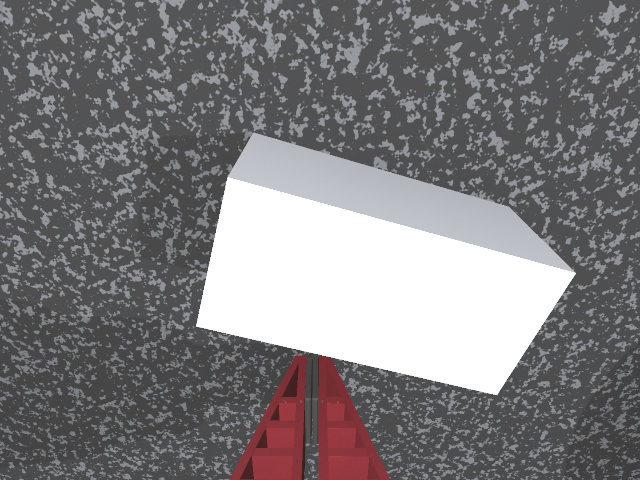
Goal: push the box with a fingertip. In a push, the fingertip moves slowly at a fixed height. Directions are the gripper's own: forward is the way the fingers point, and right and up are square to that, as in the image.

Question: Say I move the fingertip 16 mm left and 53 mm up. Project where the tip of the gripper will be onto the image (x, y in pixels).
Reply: (246, 211)

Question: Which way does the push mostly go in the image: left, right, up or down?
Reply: up

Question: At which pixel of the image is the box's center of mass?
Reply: (371, 259)

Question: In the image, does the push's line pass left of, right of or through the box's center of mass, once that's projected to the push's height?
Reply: Left of it

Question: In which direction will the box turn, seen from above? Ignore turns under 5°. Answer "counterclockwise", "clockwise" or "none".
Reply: clockwise

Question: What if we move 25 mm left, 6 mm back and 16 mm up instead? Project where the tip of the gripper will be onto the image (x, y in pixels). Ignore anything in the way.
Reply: (219, 349)
